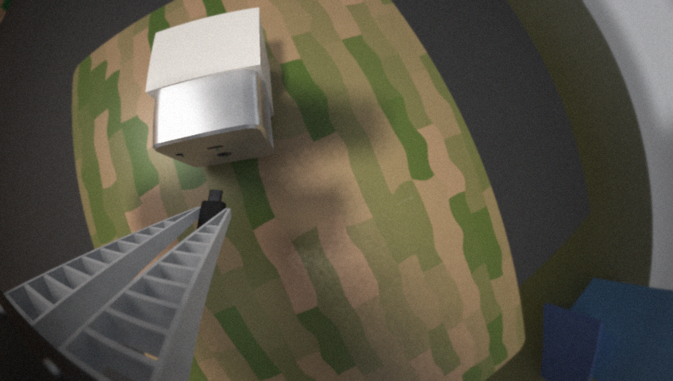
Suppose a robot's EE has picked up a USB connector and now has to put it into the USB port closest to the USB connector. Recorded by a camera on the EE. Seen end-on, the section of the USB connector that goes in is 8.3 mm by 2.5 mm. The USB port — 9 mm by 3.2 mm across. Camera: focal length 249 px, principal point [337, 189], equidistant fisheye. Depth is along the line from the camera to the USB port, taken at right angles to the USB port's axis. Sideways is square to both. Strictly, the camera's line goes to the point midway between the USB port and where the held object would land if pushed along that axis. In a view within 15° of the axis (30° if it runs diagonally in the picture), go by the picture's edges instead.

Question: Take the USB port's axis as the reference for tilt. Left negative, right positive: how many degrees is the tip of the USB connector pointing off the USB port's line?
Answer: 17.9°

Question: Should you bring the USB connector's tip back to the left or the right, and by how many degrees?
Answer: The left, 17.9°

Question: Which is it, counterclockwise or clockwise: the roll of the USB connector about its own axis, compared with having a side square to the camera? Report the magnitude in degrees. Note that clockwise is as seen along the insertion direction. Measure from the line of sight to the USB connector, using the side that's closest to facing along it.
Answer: Can't tell exactly from this view: probably between 10.0° counterclockwise and 43.0° counterclockwise. I'd look again from closer, or from another side.

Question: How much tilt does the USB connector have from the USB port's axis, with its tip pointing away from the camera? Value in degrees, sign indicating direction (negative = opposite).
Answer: +14.7

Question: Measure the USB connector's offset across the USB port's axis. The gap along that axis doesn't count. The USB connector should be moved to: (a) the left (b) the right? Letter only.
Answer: b

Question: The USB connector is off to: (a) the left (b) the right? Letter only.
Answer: a

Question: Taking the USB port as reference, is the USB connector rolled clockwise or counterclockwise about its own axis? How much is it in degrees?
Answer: Can't tell exactly from this view: probably between 1.0° counterclockwise and 34.0° counterclockwise. A closer look or another angle would help.

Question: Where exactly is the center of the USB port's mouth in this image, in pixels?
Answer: [214, 147]

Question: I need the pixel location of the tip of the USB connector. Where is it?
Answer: [216, 190]

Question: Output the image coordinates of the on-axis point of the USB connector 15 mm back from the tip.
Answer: [211, 216]

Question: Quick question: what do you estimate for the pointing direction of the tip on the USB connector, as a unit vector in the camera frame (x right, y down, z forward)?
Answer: [0.02, -0.92, 0.40]

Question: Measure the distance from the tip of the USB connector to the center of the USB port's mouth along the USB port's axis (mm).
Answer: 24.0 mm

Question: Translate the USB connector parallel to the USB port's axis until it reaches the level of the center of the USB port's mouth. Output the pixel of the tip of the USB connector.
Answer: [212, 148]

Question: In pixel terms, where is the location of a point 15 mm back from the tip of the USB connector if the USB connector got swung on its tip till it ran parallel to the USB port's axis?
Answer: [220, 217]
